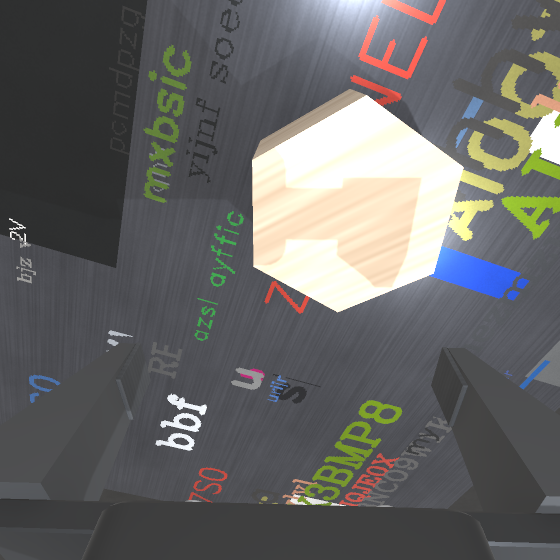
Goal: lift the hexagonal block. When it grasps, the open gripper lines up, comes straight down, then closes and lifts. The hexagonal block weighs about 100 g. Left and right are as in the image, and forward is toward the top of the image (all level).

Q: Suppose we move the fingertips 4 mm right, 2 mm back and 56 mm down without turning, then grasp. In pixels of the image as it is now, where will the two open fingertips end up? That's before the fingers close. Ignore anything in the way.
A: [196, 280] and [401, 282]

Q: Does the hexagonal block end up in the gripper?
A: No.

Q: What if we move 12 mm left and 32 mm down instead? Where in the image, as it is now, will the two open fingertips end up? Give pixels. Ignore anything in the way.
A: [145, 305] and [379, 308]

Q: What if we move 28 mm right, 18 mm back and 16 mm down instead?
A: [239, 367] and [483, 371]
